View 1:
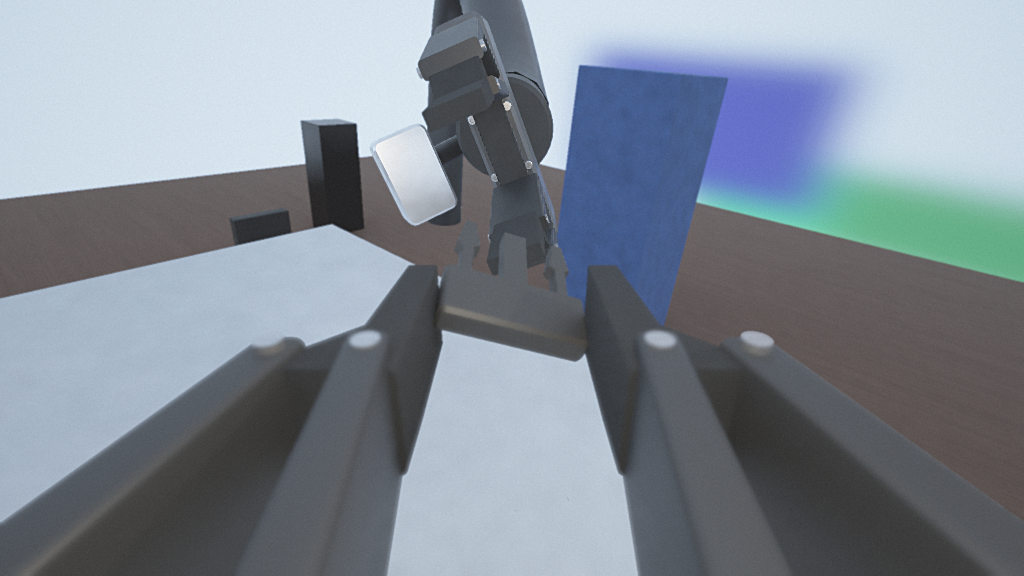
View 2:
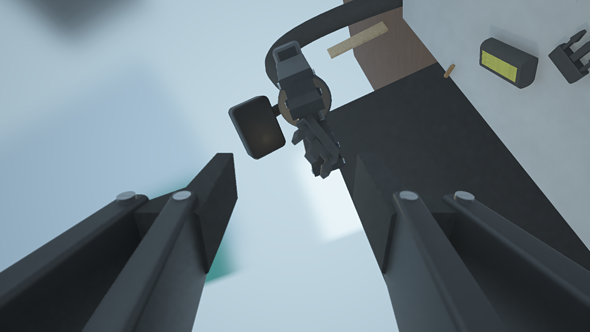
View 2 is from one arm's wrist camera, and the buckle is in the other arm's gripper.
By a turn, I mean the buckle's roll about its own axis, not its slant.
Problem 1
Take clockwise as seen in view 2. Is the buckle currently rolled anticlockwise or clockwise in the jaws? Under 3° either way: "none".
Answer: anticlockwise
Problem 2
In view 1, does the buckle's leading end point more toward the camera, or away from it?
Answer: away
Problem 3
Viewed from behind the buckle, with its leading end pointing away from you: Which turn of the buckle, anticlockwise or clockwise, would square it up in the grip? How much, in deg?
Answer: 19° anticlockwise
